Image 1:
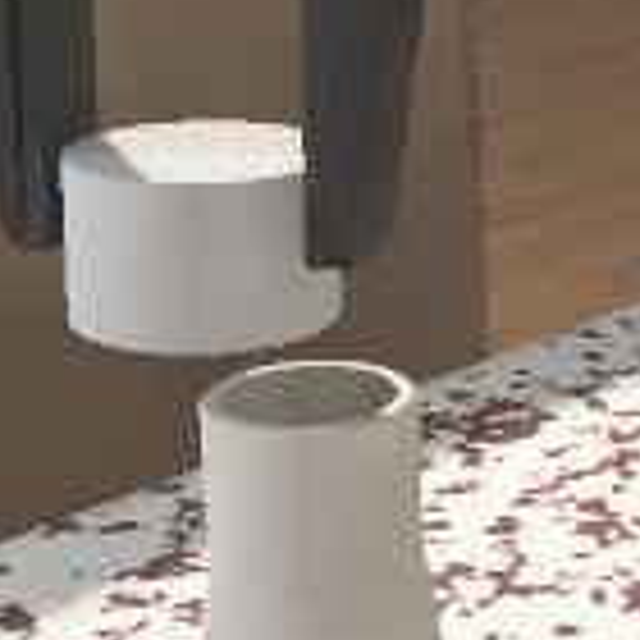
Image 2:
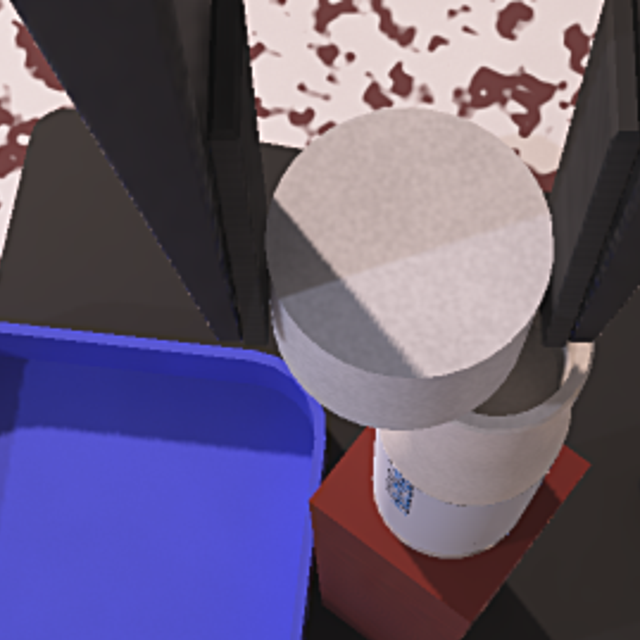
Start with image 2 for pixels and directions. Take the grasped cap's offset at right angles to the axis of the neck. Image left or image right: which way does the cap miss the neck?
Image left

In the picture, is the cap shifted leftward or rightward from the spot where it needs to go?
It's shifted leftward.

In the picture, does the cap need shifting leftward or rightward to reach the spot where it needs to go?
It needs shifting rightward.

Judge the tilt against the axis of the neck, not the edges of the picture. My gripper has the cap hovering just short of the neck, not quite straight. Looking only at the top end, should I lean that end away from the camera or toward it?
Toward the camera.

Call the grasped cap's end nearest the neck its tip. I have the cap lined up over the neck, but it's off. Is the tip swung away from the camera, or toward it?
Toward the camera.
